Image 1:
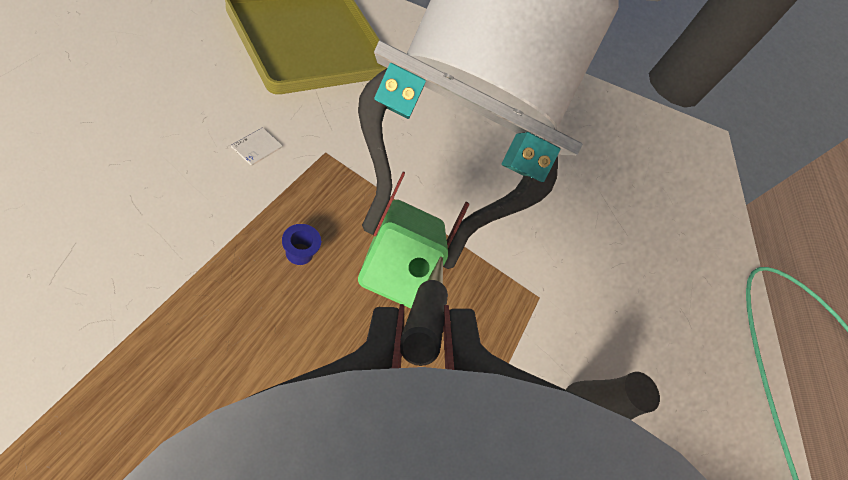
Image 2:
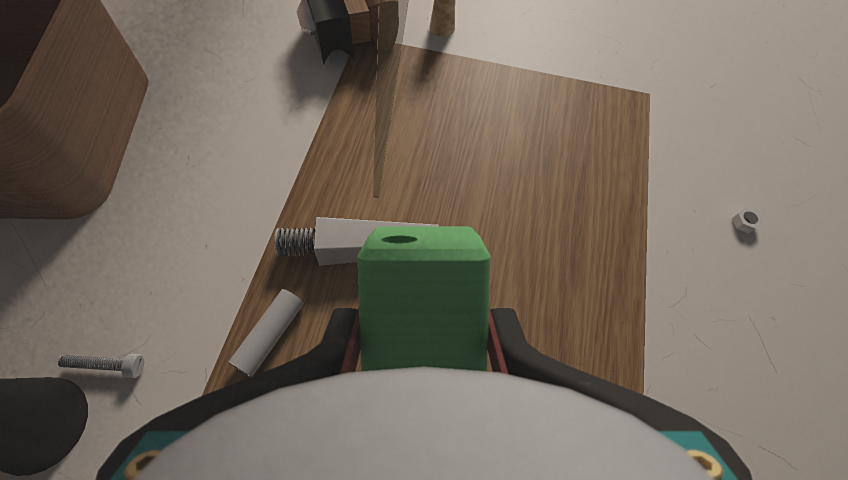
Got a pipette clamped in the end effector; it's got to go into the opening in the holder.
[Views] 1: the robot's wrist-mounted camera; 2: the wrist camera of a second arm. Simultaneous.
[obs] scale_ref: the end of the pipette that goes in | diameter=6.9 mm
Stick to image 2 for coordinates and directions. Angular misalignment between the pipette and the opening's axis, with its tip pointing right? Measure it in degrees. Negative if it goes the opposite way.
-6.4

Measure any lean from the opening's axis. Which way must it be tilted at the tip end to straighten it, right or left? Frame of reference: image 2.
right

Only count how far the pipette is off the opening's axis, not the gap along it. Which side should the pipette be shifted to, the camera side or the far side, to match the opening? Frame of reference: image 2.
The far side, 12 mm.

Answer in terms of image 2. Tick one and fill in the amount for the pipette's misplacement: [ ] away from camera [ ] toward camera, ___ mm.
Toward camera, 12 mm

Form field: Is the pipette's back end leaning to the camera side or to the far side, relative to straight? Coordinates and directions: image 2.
The back end leans 3.5° to the camera side.

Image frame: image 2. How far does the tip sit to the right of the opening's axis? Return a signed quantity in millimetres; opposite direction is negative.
-5

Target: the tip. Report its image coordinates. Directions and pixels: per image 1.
(441, 258)

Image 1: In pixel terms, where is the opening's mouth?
(419, 267)

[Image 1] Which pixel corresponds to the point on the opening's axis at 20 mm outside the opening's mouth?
(418, 284)

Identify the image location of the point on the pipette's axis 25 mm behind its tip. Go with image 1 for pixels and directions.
(437, 274)

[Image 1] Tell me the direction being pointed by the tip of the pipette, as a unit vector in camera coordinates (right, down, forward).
[0.09, -0.20, 0.98]

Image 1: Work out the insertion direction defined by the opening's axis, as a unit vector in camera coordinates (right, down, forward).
[0.01, -0.29, 0.96]

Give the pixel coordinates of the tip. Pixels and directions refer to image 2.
(375, 196)

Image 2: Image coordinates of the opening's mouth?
(399, 239)

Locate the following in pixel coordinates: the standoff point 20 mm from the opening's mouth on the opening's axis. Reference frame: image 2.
(398, 160)

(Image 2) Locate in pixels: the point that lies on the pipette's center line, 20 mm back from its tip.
(384, 106)

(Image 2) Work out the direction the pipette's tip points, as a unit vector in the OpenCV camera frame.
[-0.12, 0.96, 0.26]

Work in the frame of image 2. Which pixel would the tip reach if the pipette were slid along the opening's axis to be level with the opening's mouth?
(376, 250)

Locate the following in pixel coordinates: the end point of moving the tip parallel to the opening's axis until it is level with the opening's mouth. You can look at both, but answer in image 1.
(440, 248)

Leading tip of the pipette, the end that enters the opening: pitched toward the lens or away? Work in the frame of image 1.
Away
